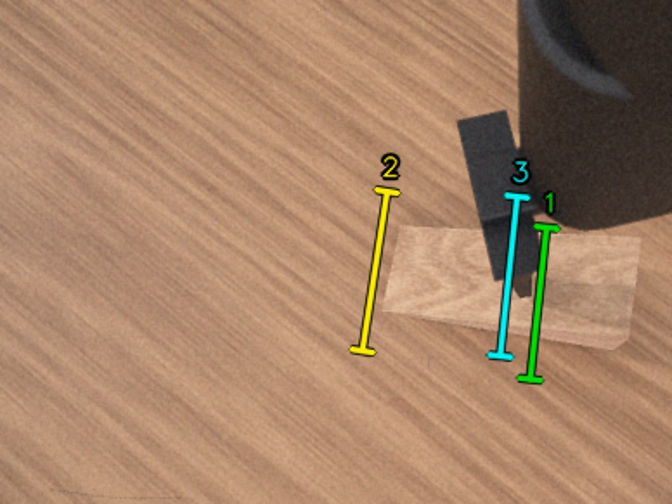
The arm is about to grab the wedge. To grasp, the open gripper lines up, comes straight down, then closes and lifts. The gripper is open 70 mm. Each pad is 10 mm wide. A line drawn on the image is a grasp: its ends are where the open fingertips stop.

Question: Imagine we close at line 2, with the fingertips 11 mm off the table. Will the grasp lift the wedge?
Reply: No
